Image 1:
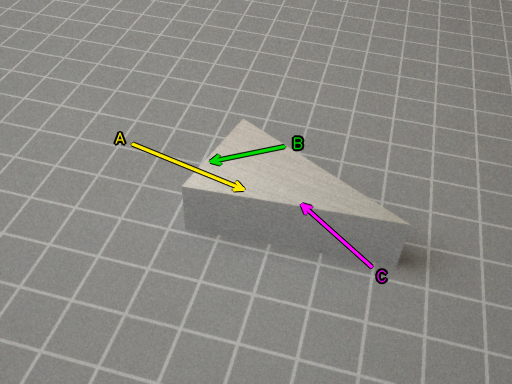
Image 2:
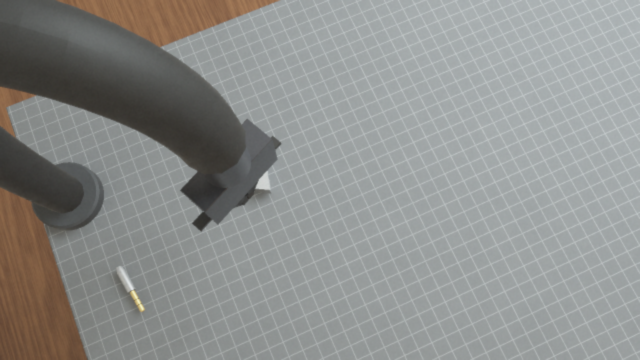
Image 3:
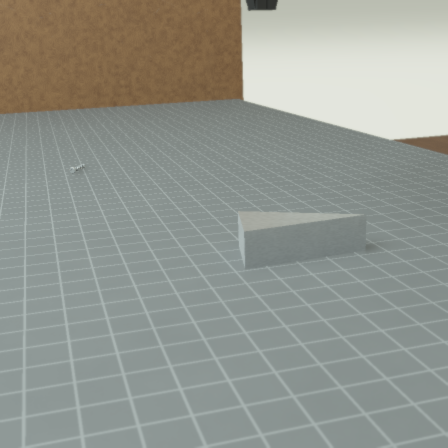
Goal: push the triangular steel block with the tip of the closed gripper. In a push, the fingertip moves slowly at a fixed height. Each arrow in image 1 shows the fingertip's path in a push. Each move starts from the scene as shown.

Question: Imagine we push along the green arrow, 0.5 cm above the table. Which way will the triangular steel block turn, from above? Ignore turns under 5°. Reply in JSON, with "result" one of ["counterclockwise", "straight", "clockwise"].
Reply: {"result": "counterclockwise"}

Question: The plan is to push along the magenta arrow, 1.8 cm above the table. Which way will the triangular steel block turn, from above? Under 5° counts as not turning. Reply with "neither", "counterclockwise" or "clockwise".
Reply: counterclockwise

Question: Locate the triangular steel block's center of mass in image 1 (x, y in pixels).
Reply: (273, 195)
